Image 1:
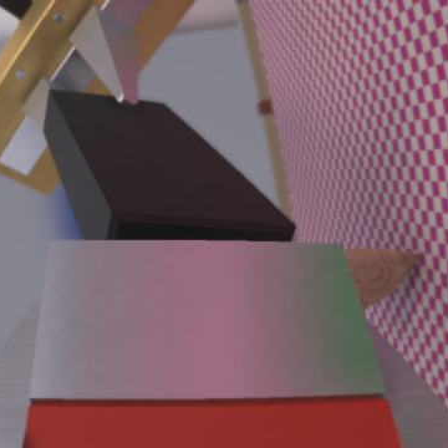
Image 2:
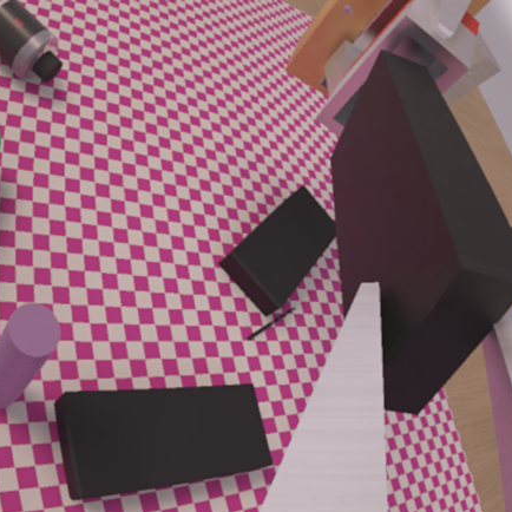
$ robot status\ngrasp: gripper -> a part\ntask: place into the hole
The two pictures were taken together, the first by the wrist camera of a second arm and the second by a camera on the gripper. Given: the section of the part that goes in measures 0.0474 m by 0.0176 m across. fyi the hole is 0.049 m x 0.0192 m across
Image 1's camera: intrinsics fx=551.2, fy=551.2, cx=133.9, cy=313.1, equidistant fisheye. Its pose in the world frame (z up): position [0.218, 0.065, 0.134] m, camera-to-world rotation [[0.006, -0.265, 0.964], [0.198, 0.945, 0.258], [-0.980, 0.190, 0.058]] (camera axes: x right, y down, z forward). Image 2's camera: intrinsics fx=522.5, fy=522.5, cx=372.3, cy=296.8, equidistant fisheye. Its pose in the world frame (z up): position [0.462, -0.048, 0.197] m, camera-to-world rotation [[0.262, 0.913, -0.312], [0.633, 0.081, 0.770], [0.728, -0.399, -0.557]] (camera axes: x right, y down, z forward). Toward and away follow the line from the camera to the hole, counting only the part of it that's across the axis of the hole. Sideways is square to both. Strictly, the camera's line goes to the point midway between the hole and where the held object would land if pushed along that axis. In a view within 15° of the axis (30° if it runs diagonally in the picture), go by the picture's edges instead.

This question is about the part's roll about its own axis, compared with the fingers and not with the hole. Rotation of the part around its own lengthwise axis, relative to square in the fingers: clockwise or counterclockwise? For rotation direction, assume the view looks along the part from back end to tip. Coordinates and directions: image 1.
clockwise

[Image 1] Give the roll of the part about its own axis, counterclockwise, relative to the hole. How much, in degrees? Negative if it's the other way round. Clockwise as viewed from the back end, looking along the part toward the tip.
+13

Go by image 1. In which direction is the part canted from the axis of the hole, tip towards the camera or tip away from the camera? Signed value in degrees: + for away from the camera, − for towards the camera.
-11

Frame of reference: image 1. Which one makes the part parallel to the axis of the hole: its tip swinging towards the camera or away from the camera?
away

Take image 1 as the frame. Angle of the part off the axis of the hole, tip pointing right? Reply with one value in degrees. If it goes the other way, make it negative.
+17

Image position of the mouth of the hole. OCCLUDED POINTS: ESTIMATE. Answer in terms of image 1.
(193, 289)

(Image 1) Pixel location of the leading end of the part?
(204, 255)

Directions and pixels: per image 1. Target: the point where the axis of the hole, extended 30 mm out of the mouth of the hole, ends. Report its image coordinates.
(185, 201)

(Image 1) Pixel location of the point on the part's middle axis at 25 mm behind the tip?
(171, 207)

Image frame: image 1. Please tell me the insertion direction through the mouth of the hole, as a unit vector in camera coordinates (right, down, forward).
[0.00, 0.78, -0.62]

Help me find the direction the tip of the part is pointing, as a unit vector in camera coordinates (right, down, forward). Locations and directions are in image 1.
[0.26, 0.59, -0.76]

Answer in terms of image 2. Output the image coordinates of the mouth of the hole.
(387, 93)

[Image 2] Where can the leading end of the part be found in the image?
(375, 111)

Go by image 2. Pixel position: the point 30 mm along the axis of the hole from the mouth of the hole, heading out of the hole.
(367, 132)

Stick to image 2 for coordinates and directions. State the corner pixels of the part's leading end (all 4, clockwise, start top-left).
(382, 52), (419, 67), (369, 165), (334, 154)

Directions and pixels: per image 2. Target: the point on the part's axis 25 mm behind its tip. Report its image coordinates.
(384, 143)

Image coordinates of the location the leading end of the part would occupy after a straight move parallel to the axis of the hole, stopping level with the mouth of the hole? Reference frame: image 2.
(382, 99)

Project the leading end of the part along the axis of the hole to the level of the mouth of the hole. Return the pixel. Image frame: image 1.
(208, 289)

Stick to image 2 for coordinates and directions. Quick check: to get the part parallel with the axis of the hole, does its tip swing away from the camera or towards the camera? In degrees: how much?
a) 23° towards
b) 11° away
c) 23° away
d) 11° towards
d

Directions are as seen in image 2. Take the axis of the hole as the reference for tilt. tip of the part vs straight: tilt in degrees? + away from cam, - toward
+11°
